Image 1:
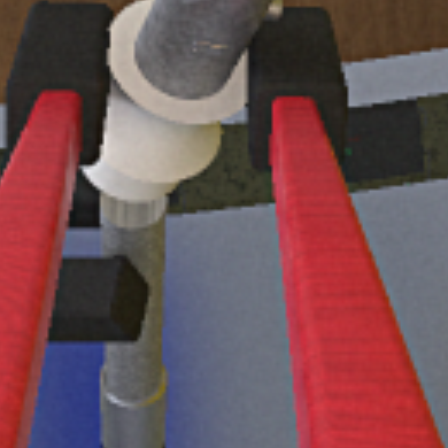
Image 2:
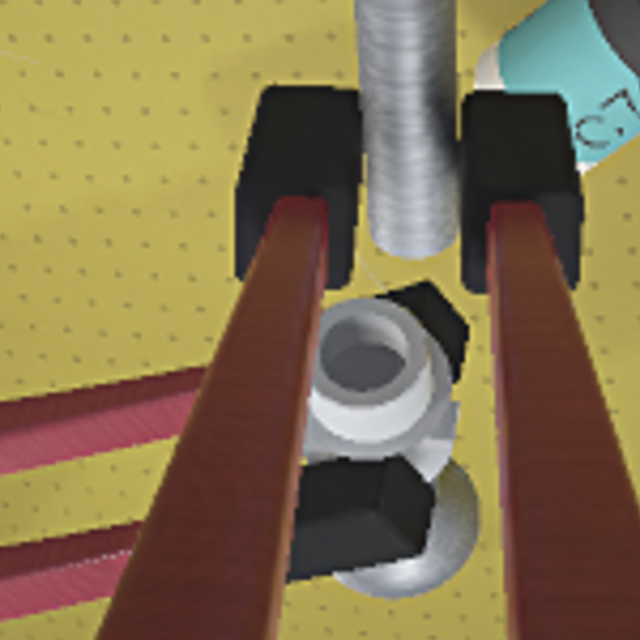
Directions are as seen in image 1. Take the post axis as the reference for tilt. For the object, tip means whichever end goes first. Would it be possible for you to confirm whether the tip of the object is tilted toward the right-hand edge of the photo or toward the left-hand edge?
It is tilted toward the left-hand edge.

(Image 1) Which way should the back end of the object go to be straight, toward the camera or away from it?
Away from the camera, by 2°.

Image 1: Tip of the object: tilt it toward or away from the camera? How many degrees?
Toward, 2°

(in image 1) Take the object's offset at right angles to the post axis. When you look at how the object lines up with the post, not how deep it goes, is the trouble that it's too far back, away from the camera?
No

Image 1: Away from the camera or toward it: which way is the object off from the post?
toward
